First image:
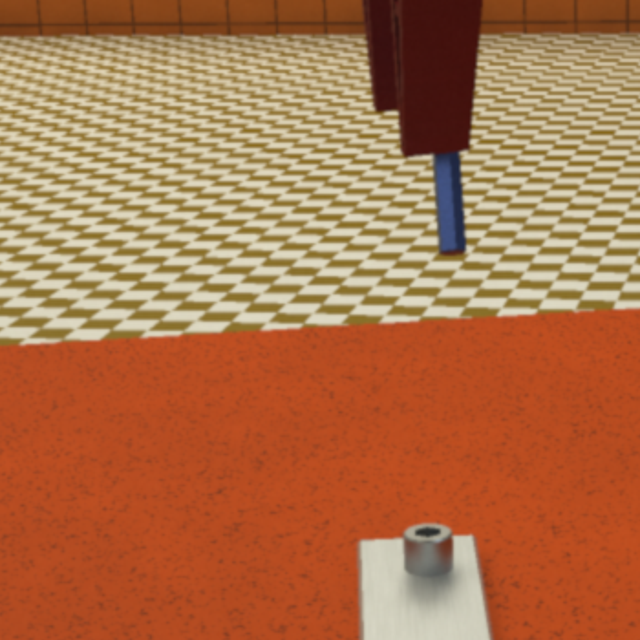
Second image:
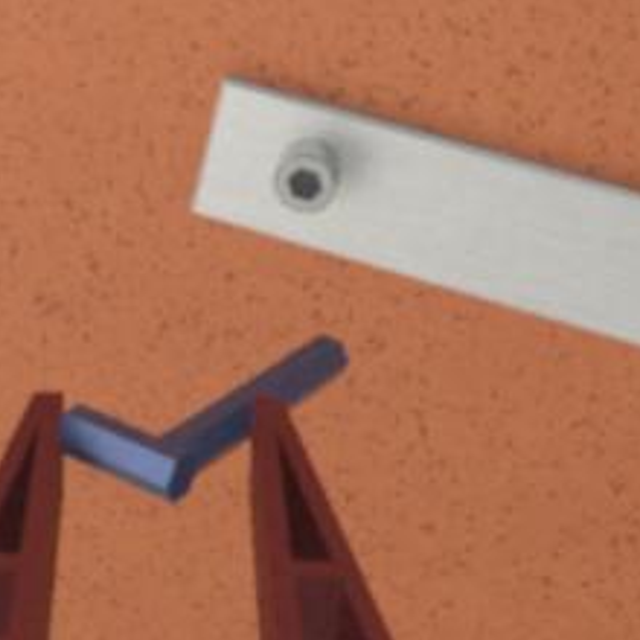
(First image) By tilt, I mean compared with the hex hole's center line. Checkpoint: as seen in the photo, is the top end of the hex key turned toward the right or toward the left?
left
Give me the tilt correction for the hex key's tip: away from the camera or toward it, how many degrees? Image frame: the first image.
Away from the camera, 25°
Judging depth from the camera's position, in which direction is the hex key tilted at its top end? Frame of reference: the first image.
Away from the camera's position
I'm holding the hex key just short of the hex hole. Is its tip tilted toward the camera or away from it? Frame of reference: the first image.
Toward the camera.
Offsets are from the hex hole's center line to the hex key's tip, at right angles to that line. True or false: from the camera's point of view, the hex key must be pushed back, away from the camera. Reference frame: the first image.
True
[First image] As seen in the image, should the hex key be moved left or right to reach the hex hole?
Left
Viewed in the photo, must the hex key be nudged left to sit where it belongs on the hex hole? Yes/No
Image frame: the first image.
Yes
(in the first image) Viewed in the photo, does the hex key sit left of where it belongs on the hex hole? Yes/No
No
